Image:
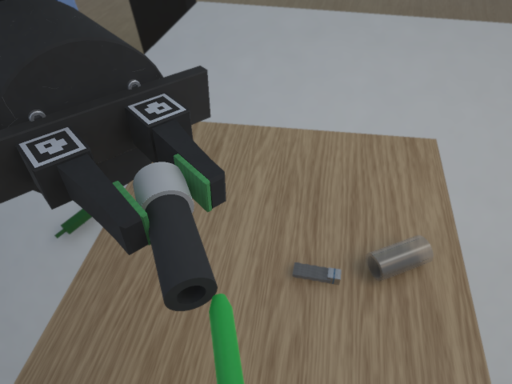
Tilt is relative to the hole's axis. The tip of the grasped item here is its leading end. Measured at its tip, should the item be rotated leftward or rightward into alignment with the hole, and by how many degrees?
Leftward, 10°
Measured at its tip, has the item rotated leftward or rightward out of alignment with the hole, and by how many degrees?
Rightward, 10°
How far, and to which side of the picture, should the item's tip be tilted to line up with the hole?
10° to the left
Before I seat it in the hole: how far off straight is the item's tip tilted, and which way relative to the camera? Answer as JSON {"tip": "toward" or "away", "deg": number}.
{"tip": "toward", "deg": 5}
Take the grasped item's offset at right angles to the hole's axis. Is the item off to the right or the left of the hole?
It's off to the right.
